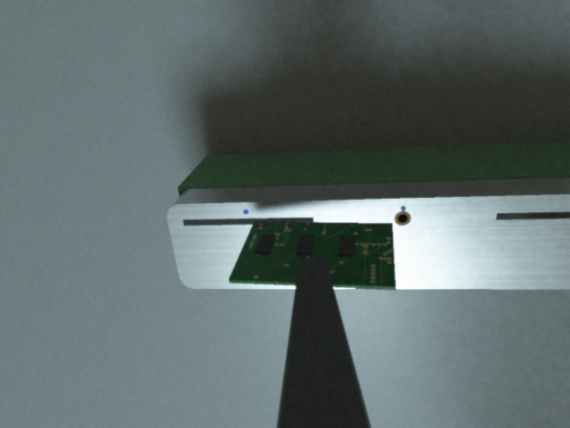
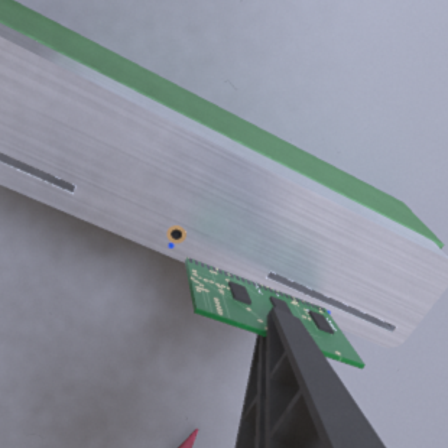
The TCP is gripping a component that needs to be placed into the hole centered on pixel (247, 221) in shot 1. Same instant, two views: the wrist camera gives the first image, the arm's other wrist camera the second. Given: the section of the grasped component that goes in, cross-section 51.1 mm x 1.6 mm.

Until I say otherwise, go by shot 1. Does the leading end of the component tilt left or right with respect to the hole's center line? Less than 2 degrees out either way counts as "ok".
right
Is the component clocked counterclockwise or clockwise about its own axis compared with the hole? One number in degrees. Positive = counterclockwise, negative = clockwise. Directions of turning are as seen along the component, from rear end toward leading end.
0.9
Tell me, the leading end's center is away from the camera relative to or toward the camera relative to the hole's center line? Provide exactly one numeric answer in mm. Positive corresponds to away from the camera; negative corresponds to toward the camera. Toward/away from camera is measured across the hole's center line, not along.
-10
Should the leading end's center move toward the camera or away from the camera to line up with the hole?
away
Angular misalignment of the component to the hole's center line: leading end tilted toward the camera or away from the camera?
toward
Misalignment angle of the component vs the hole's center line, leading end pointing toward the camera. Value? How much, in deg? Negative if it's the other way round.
8.4
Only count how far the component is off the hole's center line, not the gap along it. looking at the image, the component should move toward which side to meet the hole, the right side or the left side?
the left side
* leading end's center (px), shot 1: (321, 223)
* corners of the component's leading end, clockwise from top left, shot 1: (255, 220), (391, 222), (391, 226), (256, 224)
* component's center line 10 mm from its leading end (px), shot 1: (318, 239)
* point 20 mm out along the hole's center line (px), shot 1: (236, 246)
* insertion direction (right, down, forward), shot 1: [0.10, -0.42, 0.90]
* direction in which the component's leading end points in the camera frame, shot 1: [0.18, -0.53, 0.83]
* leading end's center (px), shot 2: (258, 285)
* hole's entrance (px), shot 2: (333, 303)
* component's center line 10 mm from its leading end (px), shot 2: (265, 299)
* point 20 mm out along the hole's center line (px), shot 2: (347, 337)
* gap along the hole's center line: 7 mm
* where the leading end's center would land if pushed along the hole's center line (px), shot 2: (257, 275)
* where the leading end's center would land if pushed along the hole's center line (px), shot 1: (321, 215)
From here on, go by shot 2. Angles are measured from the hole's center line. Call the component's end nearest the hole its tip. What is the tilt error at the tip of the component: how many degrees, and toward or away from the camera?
1.8° away from the camera
